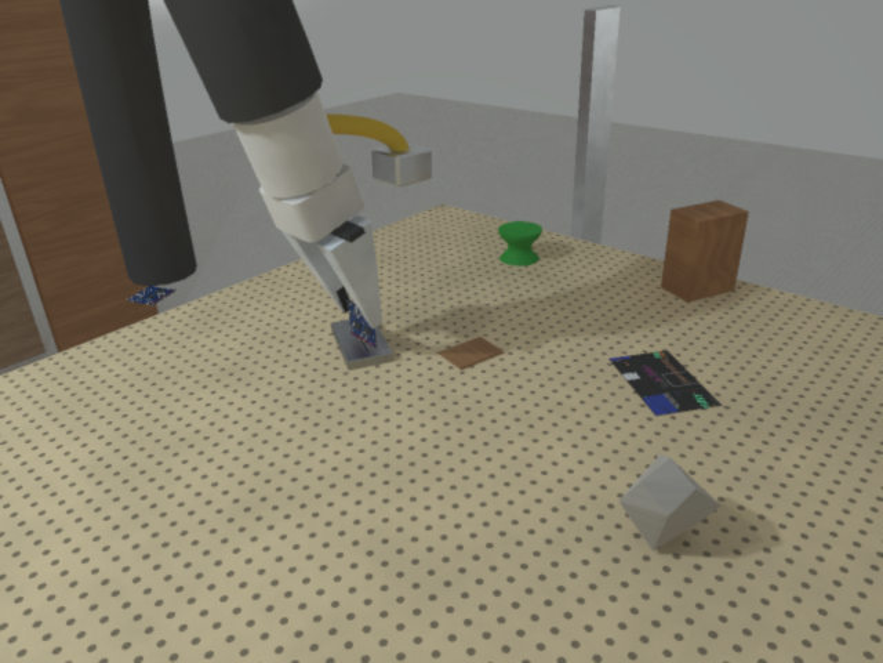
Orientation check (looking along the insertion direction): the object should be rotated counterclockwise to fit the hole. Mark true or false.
False
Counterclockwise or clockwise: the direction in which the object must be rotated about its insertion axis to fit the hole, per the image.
clockwise
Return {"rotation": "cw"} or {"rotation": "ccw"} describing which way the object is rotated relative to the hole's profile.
{"rotation": "ccw"}
